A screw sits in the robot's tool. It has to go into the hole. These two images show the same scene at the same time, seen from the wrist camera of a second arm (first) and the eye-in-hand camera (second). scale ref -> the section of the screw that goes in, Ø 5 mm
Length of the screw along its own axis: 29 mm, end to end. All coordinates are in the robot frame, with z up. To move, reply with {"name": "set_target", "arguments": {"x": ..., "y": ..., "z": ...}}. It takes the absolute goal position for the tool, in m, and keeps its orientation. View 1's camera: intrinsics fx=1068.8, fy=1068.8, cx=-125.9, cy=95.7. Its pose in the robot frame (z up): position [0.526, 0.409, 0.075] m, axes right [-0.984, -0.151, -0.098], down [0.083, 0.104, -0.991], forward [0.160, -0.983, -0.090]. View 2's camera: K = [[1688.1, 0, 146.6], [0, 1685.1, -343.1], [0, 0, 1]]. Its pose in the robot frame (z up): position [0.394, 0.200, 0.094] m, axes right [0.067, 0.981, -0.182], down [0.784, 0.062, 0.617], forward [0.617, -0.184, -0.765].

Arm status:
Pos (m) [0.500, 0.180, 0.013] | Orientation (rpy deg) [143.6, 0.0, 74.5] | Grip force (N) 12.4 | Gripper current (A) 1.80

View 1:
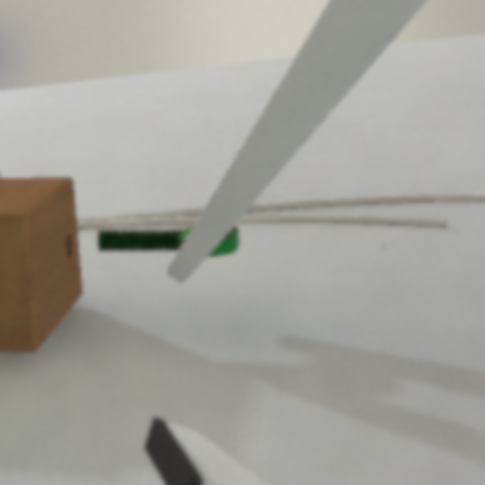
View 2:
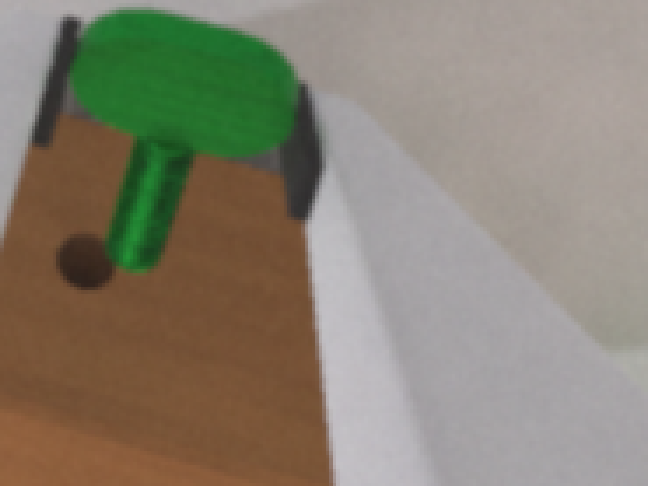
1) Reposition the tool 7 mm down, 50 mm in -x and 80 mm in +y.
{"name": "set_target", "arguments": {"x": 0.450, "y": 0.260, "z": 0.006}}
